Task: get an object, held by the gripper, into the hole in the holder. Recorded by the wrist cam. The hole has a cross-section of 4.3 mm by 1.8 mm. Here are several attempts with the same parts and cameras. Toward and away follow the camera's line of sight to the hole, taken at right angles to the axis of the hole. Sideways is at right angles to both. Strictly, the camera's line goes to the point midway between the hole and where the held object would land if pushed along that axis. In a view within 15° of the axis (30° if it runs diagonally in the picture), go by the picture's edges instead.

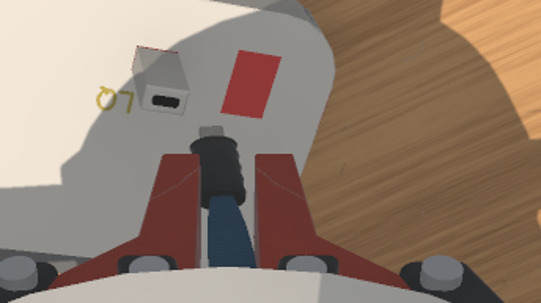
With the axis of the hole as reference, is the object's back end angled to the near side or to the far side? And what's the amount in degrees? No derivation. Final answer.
2.5 degrees to the near side
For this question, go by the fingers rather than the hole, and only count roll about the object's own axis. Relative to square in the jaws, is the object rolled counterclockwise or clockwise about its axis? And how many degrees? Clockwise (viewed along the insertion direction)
1.0 degrees counterclockwise
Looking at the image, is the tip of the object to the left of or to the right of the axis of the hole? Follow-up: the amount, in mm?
5 mm right
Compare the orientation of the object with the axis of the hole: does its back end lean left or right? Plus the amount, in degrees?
4.8 degrees left
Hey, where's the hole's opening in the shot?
[165, 101]
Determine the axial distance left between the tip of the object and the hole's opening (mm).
0

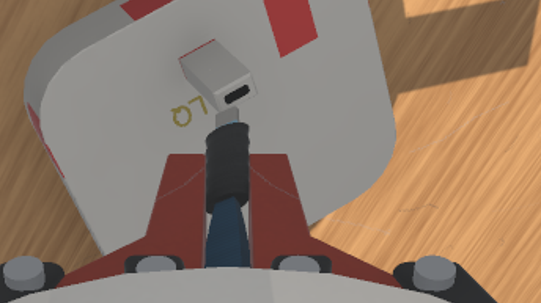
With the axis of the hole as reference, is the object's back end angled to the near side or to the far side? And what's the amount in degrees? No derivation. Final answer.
8.7 degrees to the near side
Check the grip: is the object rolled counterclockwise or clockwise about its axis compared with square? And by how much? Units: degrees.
28.8 degrees counterclockwise
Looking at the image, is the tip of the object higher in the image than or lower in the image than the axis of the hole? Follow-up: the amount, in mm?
3 mm lower
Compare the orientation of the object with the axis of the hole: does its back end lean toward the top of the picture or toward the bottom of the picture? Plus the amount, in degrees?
25.9 degrees down
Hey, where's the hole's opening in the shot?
[237, 94]
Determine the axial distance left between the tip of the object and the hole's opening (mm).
1

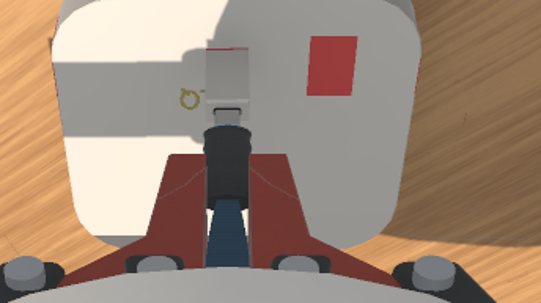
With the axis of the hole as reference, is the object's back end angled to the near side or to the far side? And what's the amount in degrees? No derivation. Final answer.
0.0 degrees
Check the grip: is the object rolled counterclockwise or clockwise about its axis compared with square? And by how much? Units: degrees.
0.0 degrees
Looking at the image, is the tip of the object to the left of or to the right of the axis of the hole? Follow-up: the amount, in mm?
0 mm
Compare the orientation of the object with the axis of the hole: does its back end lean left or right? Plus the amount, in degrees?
0.0 degrees
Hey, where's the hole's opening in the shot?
[227, 112]
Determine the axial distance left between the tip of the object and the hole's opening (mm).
0

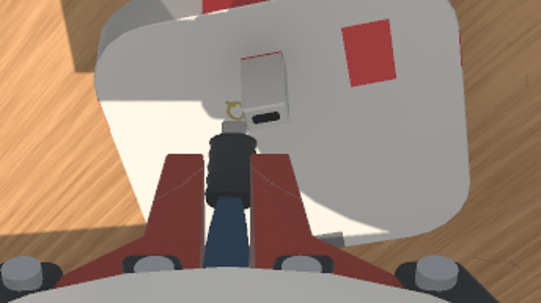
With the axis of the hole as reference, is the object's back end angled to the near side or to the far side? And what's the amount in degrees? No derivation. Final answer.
7.1 degrees to the near side
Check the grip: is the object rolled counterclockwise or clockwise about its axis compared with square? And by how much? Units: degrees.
0.6 degrees clockwise
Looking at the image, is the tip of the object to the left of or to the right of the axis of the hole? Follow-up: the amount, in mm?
5 mm left
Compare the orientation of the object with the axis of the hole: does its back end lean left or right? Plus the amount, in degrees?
1.7 degrees left
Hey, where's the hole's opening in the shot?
[266, 117]
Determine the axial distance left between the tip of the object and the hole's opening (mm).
0

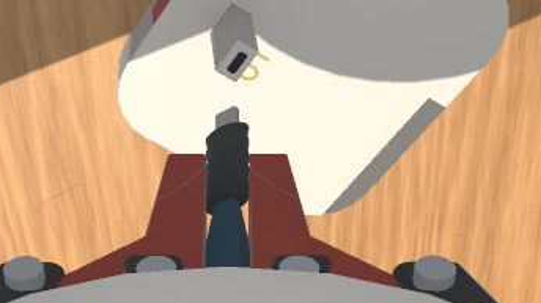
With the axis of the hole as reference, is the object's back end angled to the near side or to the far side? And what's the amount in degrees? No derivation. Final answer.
5.5 degrees to the far side
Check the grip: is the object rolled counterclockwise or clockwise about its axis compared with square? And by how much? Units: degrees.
30.8 degrees counterclockwise
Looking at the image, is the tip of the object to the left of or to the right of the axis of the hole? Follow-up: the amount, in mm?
3 mm left
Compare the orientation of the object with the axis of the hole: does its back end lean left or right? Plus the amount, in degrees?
5.1 degrees left
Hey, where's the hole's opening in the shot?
[237, 62]
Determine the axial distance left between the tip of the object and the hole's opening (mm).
18

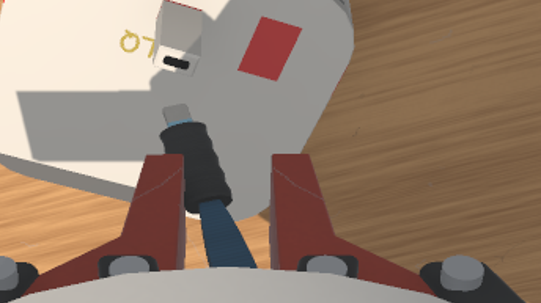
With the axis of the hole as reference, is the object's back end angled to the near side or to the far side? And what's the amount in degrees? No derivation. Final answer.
4.0 degrees to the far side
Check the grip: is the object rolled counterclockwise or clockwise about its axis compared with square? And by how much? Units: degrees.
0.8 degrees clockwise
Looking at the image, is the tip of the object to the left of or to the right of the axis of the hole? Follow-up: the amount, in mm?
0 mm
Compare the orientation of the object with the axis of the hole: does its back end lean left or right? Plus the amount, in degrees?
16.3 degrees right
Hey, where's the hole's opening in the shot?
[176, 62]
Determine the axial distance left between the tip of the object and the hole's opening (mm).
12

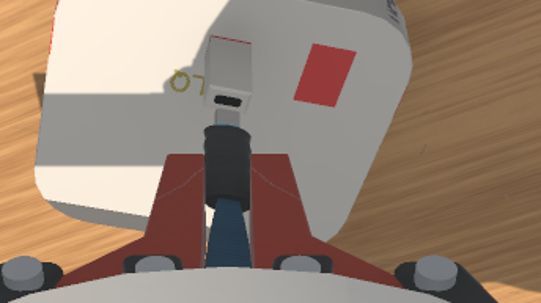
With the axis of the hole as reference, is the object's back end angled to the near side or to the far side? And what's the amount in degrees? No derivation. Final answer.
0.1 degrees to the far side
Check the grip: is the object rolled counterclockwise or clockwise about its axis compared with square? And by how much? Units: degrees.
13.4 degrees clockwise
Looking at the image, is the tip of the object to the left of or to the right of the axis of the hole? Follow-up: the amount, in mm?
0 mm
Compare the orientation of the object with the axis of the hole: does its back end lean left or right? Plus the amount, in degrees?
0.1 degrees right
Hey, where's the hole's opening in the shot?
[227, 101]
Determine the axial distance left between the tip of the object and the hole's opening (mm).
3
